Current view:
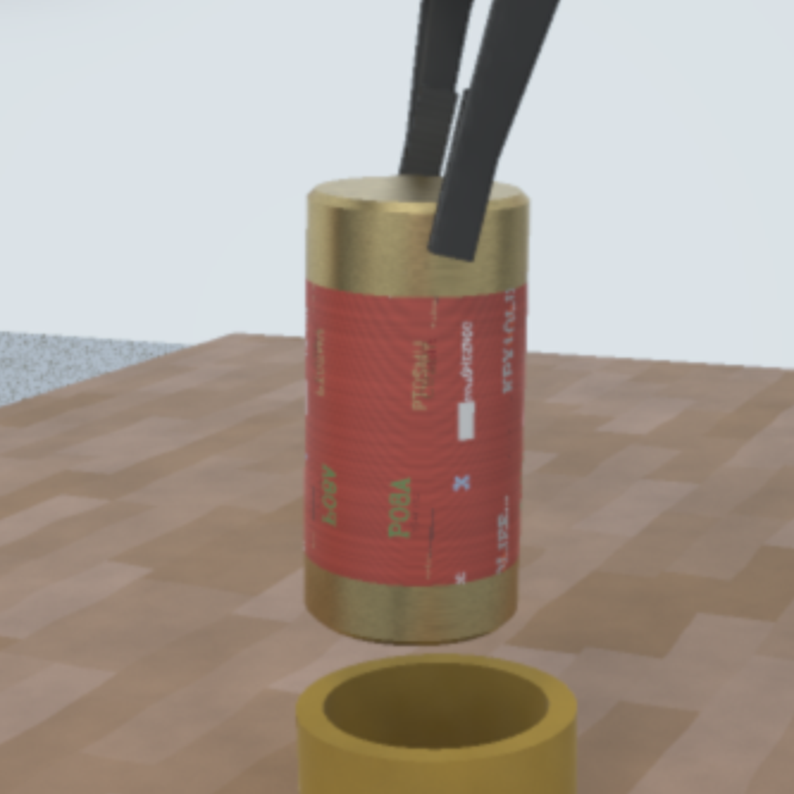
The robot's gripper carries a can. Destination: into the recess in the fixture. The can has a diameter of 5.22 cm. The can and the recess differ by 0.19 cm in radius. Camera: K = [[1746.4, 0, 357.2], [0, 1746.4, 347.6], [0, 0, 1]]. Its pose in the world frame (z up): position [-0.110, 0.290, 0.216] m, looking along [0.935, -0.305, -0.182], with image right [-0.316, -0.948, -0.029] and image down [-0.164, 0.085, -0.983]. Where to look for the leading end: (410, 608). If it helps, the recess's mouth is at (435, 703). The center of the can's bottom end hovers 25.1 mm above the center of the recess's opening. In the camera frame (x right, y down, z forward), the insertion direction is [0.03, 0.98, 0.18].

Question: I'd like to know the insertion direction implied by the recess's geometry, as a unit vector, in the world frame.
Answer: [0.00, 0.00, -1.00]
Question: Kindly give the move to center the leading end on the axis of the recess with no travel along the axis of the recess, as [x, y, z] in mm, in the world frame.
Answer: [-0.5, -5.8, 0.0]
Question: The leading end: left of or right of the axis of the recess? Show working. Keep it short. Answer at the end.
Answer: Leading end at (410, 608), recess at (435, 703)
Gap along the axis ≈ 25.1 mm
Pushed straight in, it lands at (413, 705)
Its miss has a component of 22.7 px left
Scale that way ≈ 4.04 px/mm
Offset = 22.7 / 4.04 = 5.6 mm
Final answer: left
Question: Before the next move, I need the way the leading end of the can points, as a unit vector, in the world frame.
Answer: [0.05, 0.03, -1.00]
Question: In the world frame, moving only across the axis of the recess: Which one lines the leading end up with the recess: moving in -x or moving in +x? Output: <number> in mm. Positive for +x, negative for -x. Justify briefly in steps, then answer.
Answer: Move right ≈ 5.6 mm, along [-0.34, -0.94, 0.00]
Move away from the camera ≈ 1.5 mm, along [0.94, -0.34, 0.00]
x: 5.6 × -0.34 + 1.5 × 0.94 = -0.5 mm
Final answer: -0.5
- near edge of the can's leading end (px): (410, 646)
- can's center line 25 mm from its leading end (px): (412, 511)
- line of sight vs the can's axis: 69 degrees
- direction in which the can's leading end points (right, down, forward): [-0.01, 0.98, 0.22]
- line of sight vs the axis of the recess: 68 degrees
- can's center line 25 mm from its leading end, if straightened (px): (408, 509)
